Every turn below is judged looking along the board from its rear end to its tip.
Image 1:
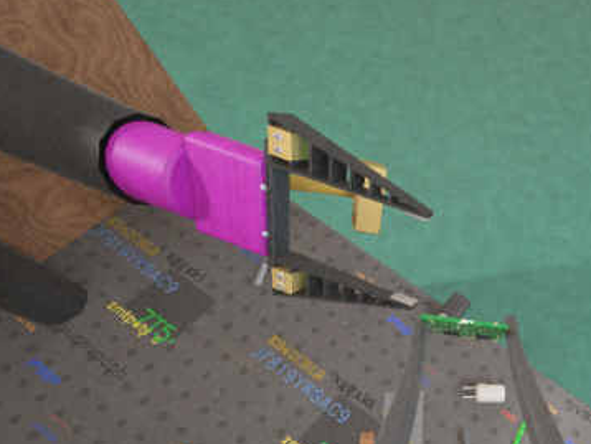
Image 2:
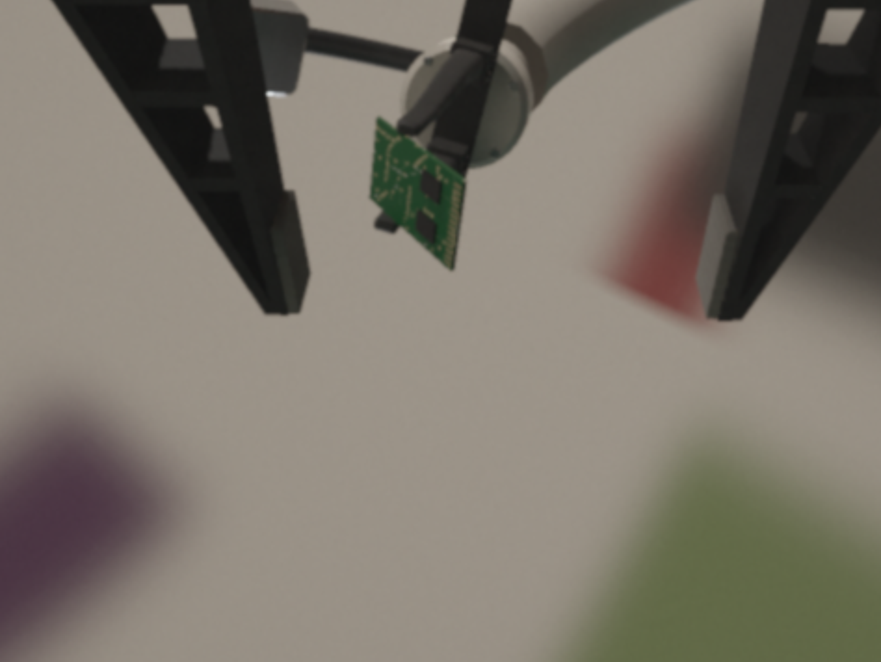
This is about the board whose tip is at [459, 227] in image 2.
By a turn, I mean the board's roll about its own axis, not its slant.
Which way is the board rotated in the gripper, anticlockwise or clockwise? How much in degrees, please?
9.1 degrees clockwise
